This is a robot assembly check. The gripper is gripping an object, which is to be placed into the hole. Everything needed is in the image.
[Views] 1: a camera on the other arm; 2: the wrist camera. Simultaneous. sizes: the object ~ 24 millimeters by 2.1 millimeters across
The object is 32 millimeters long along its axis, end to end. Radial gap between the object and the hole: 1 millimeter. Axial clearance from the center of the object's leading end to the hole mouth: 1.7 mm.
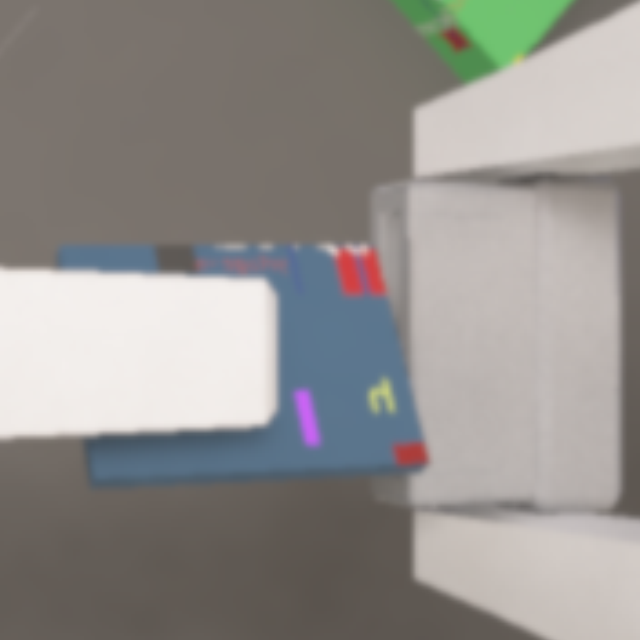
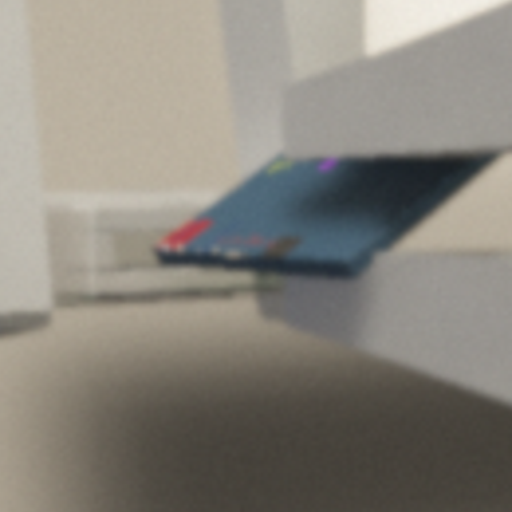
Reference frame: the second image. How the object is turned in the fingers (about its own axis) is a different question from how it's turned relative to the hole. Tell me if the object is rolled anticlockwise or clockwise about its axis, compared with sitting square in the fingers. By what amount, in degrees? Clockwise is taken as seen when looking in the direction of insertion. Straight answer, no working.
Anticlockwise, 31°
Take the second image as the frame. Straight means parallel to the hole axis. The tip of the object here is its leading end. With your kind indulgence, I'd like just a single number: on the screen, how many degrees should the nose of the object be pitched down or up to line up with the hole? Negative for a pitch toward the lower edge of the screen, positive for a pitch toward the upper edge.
-2°
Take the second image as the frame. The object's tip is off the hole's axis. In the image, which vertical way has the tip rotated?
Up
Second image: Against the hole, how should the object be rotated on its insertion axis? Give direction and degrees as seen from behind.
Clockwise 31°
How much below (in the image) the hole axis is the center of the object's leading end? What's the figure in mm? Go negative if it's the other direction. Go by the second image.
-5.5
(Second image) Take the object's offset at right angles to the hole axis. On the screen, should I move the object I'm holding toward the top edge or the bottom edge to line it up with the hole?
bottom
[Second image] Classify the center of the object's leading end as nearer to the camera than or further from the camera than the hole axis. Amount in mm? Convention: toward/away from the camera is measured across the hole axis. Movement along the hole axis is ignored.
Further, 1.0 mm
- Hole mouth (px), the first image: (390, 343)
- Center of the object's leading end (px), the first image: (399, 355)
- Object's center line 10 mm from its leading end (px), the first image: (302, 357)
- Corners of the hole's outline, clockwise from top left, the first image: (381, 214), (399, 211), (399, 476), (381, 473)
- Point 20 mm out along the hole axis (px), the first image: (200, 343)
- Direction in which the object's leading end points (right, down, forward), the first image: [0.96, -0.02, 0.27]
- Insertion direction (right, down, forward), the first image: [0.95, 0.00, 0.30]
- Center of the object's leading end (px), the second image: (235, 196)
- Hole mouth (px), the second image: (219, 248)
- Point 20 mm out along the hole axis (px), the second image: (332, 249)
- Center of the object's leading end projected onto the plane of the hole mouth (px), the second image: (227, 197)
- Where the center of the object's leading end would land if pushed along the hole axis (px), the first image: (414, 355)
